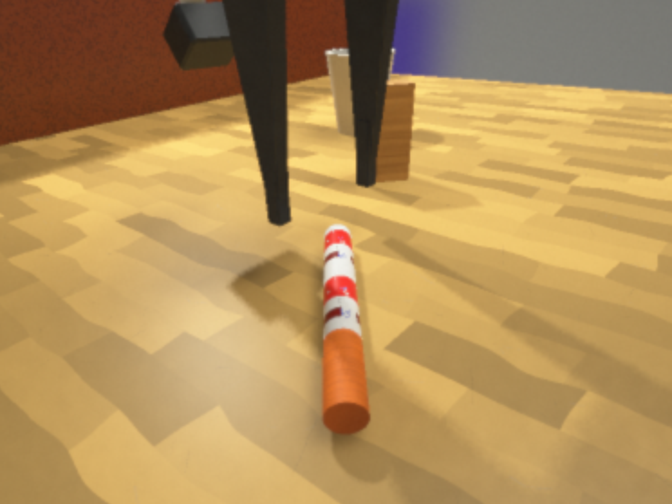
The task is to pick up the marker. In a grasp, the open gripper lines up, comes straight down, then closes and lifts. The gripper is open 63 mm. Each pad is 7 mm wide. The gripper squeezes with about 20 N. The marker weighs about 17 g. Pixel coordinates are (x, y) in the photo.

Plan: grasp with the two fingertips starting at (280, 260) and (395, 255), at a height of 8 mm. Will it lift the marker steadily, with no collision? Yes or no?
Yes
